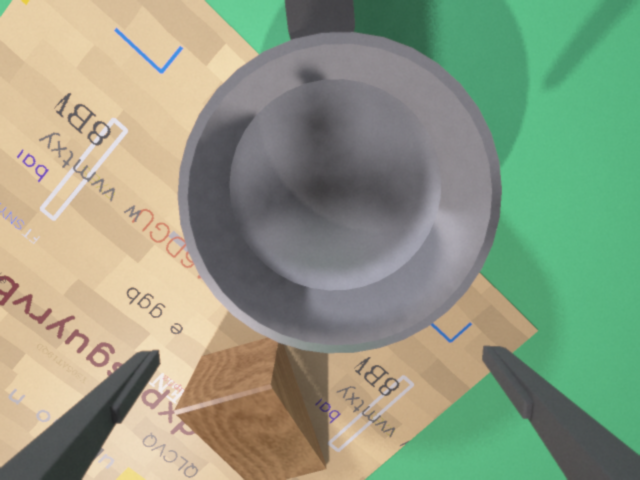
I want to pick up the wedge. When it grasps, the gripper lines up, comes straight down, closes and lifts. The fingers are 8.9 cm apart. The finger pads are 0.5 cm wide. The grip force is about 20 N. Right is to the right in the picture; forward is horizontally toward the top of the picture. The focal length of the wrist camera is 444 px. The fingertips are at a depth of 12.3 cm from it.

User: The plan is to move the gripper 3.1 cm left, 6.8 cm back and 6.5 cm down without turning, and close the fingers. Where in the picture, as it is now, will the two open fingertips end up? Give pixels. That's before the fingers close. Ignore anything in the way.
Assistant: (154, 419) and (348, 416)

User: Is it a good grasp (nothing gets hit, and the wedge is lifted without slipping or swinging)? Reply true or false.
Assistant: true
